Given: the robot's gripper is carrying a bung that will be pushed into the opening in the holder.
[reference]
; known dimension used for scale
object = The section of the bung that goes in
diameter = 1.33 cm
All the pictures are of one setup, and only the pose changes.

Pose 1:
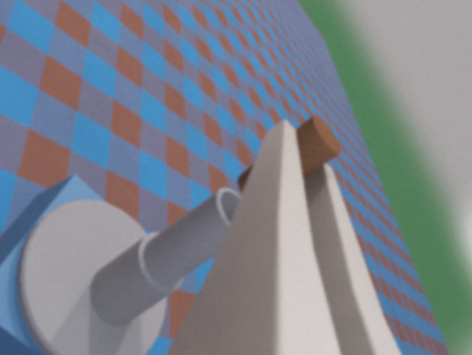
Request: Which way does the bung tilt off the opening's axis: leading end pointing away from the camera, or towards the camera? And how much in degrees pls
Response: 0 degrees
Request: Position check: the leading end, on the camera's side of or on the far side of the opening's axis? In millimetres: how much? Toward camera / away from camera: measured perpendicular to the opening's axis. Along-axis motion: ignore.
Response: 4.0 mm to the camera's side
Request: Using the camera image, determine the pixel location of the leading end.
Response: [248, 189]

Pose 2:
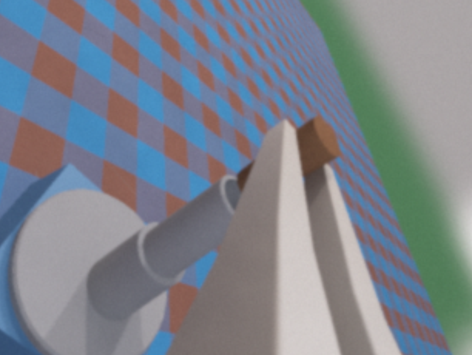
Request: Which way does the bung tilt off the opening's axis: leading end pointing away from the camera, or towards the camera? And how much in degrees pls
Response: 2 degrees away
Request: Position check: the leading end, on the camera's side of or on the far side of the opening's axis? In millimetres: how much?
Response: 4.3 mm to the far side
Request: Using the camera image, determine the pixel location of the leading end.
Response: [247, 186]

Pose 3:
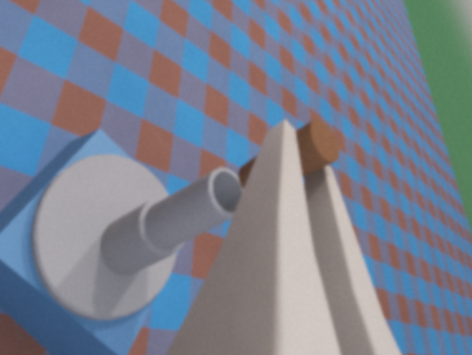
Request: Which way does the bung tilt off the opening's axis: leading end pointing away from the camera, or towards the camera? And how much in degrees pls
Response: 0 degrees
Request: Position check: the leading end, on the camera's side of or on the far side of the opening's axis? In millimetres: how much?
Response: 2.7 mm to the far side
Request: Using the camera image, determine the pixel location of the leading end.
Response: [250, 180]

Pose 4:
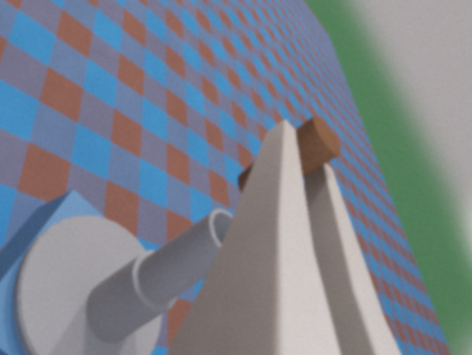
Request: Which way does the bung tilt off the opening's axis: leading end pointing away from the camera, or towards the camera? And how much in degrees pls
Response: 0 degrees
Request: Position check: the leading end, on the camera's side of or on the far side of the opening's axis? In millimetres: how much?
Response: 5.1 mm to the camera's side
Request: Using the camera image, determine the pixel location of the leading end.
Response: [248, 188]

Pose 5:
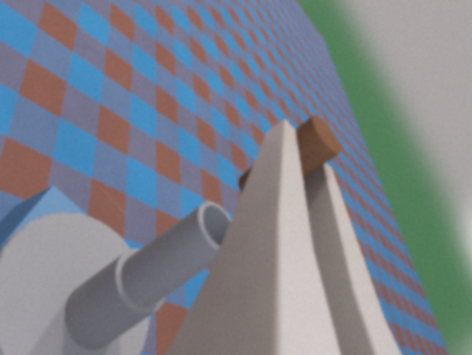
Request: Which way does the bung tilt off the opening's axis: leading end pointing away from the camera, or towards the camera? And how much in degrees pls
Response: 1 degree away
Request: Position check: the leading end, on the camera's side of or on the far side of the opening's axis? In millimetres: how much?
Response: 6.7 mm to the far side
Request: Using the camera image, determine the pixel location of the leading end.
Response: [249, 190]

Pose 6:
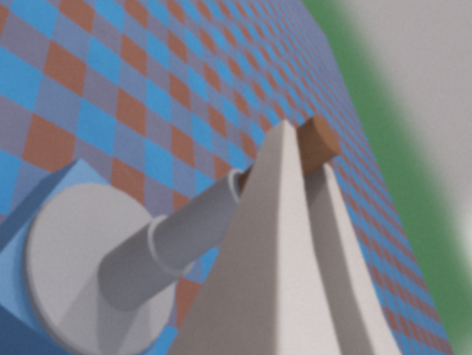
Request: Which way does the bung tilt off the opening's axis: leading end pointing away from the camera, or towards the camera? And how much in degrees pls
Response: 0 degrees
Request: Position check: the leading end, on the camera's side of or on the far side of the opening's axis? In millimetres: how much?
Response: 0.0 mm
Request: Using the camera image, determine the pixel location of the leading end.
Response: [248, 189]

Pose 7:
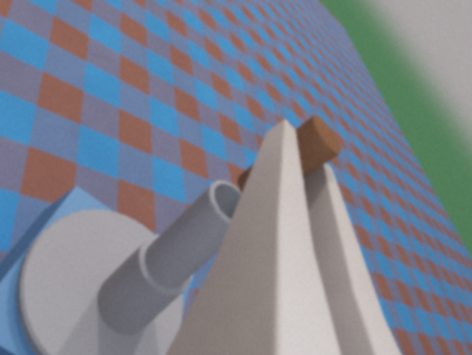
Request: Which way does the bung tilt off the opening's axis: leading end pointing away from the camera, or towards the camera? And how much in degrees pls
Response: 4 degrees towards
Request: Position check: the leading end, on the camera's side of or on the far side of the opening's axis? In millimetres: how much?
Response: 4.0 mm to the far side
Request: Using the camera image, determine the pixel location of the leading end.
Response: [248, 189]

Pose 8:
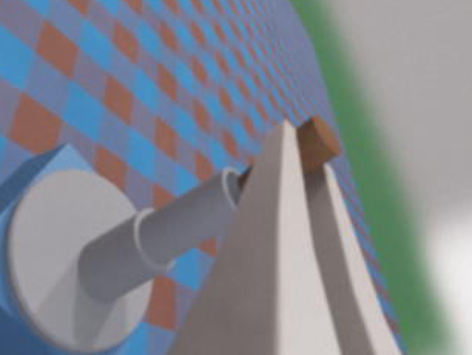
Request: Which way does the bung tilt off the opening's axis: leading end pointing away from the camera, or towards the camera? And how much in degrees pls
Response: 3 degrees away
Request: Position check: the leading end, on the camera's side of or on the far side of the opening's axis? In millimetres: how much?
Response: 1.4 mm to the far side
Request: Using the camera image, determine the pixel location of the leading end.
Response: [248, 189]
